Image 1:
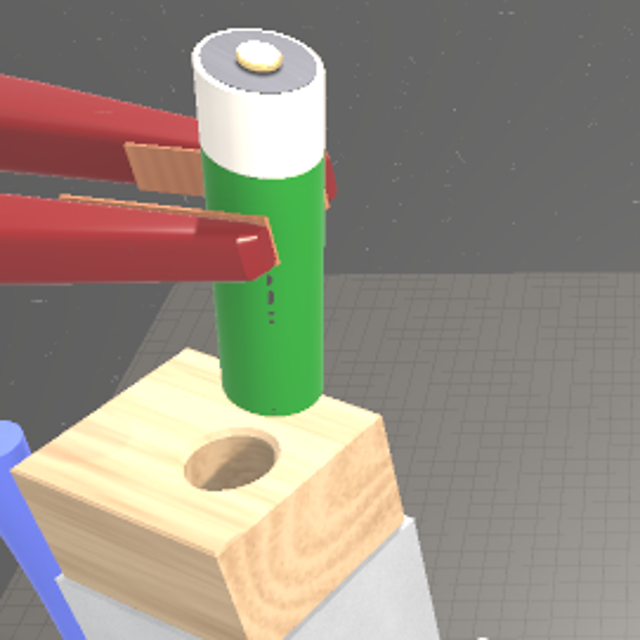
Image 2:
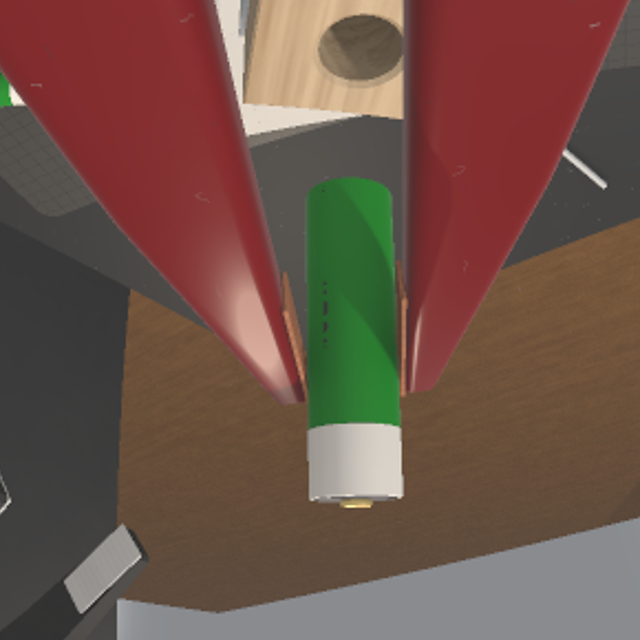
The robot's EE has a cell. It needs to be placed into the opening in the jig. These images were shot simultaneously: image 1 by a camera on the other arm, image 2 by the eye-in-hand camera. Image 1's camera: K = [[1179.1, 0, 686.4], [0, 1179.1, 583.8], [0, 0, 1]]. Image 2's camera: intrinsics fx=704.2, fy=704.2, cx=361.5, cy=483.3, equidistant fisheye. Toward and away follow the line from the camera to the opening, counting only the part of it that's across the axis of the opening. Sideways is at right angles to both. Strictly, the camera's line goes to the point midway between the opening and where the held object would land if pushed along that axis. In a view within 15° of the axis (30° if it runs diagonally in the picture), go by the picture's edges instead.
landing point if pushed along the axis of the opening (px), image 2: (340, 119)

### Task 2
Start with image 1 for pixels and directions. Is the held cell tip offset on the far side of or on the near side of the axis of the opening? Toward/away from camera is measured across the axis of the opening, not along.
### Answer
near side

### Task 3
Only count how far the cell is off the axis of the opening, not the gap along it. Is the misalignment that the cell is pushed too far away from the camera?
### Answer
No
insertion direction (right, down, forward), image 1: [0.00, 0.71, 0.71]
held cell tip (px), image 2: (348, 196)
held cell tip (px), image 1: (273, 383)

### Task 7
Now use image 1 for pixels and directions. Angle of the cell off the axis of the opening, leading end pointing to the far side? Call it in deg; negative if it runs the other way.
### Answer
12

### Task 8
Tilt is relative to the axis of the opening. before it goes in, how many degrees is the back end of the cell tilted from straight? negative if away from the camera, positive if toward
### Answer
+12°
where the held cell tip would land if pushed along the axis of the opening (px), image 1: (304, 488)
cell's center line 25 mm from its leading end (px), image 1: (268, 278)
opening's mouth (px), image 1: (228, 457)
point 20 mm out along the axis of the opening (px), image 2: (370, 108)
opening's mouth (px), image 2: (361, 52)

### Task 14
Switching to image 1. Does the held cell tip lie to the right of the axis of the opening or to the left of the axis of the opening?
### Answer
right

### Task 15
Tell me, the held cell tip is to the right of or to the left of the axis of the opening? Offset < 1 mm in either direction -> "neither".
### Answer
right
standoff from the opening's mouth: 26 mm
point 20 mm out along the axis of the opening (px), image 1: (200, 378)
